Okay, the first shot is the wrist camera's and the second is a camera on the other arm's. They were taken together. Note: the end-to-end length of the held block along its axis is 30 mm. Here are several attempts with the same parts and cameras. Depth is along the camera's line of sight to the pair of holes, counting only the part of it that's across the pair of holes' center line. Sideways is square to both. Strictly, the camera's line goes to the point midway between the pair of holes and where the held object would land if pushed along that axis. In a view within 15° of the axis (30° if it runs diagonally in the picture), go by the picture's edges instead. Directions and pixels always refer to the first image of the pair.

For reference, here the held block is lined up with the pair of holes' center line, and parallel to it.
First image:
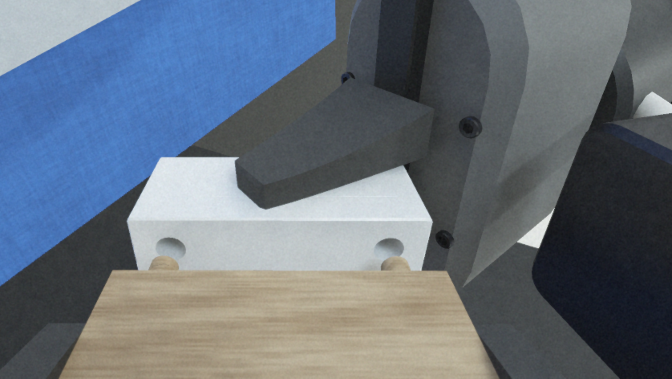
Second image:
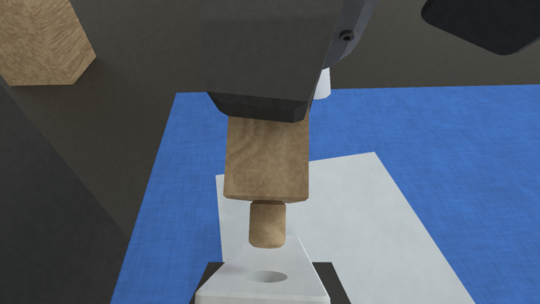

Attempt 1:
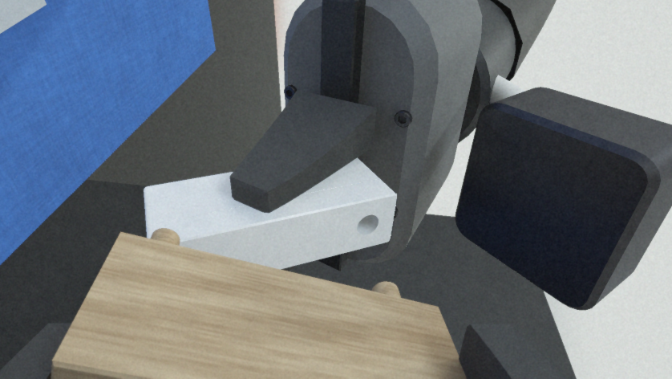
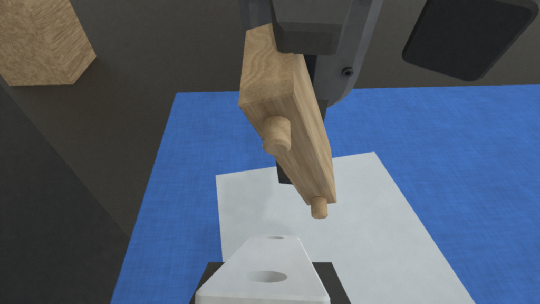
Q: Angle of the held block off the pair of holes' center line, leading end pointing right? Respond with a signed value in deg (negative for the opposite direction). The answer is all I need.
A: +18.4
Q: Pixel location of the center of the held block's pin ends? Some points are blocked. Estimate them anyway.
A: (279, 263)
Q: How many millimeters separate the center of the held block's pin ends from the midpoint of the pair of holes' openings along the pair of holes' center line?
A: 13.4 mm

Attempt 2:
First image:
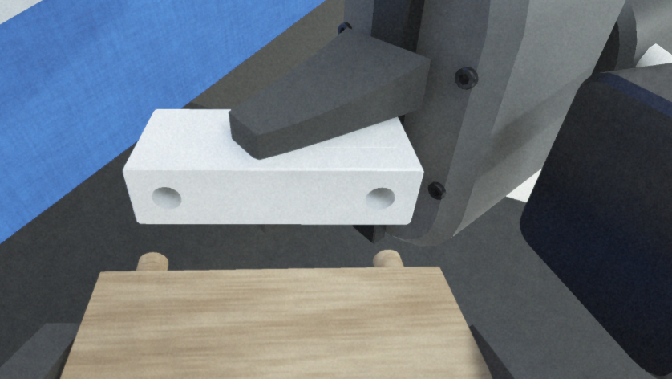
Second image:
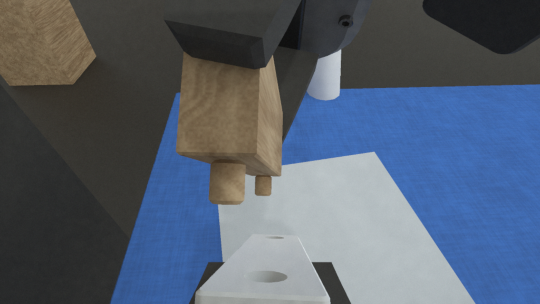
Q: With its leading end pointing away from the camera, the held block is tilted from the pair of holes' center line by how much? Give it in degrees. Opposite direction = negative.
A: +0.2
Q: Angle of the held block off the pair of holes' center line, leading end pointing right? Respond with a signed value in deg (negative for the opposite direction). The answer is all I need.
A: -3.6
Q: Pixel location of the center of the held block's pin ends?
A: (272, 258)
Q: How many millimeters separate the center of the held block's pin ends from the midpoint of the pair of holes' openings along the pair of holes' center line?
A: 11.4 mm

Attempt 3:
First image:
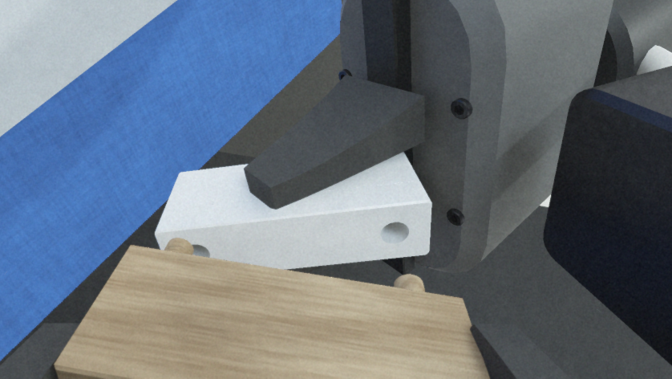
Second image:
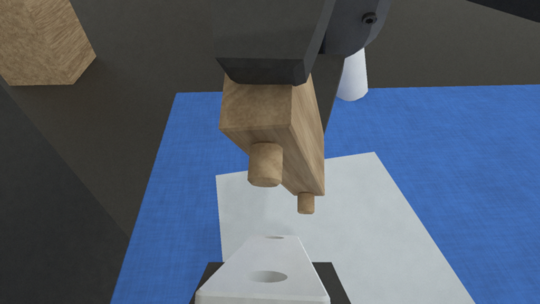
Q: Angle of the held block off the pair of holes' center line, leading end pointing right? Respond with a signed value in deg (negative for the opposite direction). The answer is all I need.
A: +7.0
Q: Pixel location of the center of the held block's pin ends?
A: (292, 263)
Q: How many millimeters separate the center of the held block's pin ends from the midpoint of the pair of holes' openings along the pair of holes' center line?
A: 10.4 mm

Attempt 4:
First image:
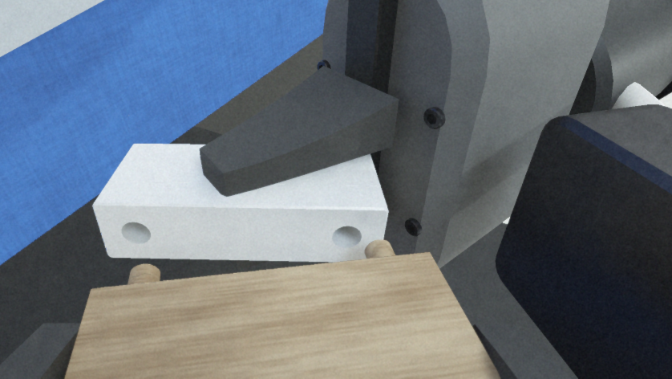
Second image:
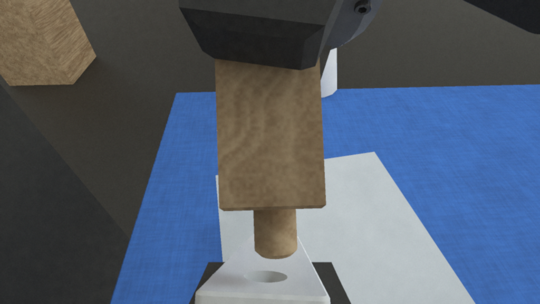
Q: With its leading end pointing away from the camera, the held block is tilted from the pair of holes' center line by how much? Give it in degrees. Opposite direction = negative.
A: -2.4
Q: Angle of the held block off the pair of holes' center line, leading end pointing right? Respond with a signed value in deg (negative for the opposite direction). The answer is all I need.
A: -9.6
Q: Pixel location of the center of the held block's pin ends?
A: (265, 258)
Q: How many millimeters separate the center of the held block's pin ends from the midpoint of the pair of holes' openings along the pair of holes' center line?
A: 7.7 mm
